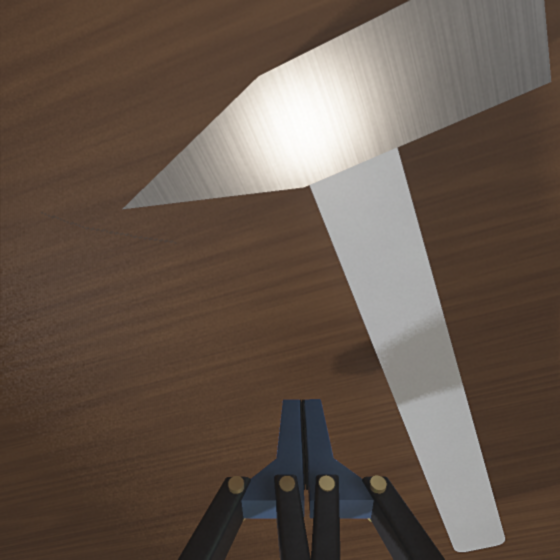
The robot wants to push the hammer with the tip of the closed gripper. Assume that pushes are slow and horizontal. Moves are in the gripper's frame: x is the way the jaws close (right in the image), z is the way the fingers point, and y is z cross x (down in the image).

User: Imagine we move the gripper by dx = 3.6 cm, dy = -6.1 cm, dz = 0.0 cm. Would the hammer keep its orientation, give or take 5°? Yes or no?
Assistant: No

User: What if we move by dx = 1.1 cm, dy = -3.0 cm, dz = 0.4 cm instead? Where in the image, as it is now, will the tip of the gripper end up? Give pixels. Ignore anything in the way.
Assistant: [332, 336]

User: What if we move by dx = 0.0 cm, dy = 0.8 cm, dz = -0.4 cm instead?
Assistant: [302, 429]

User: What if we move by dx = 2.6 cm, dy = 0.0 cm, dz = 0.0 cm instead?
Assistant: [368, 407]

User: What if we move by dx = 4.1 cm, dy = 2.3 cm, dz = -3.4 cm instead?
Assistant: [428, 536]
